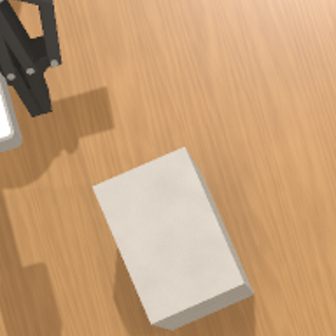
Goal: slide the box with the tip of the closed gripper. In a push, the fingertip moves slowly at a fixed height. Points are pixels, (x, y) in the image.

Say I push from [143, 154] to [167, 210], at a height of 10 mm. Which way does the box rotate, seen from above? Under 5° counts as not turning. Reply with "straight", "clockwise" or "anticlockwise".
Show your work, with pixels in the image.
In the image, it goes mostly down.
The center of mass is at [178, 243]. Projected to the push's height, it's at [185, 250].
The push's line passes through the center of mass.
Pushing down, through the center of mass, slides it with almost no turn.
Answer: straight
